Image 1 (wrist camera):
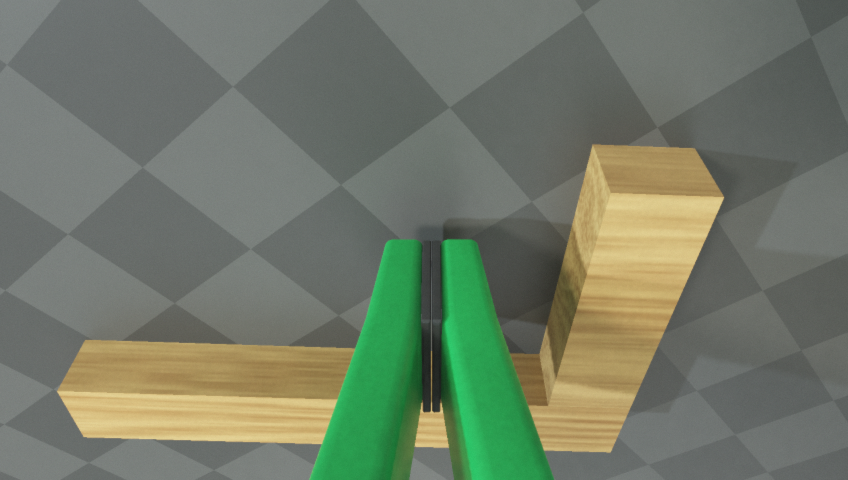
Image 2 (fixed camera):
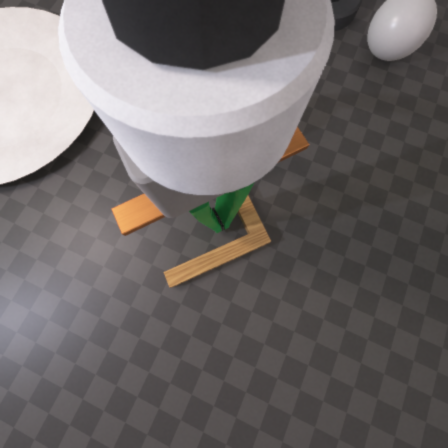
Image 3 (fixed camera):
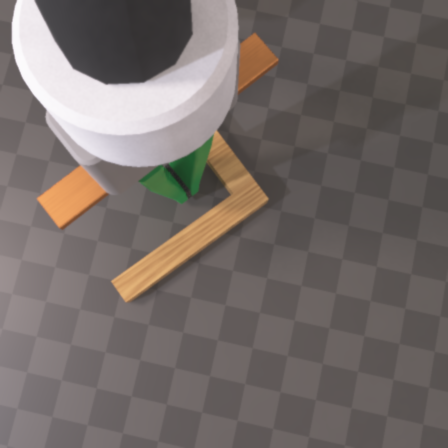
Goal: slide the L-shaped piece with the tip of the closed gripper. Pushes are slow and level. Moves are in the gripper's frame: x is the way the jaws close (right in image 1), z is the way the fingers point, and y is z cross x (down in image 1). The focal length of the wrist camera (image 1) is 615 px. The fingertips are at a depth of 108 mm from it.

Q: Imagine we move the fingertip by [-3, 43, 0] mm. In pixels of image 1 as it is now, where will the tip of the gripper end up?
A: [417, 426]

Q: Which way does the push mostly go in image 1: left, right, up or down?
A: down

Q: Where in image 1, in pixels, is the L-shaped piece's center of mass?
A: [424, 367]

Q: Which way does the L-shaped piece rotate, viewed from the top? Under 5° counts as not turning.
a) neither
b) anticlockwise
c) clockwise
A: a
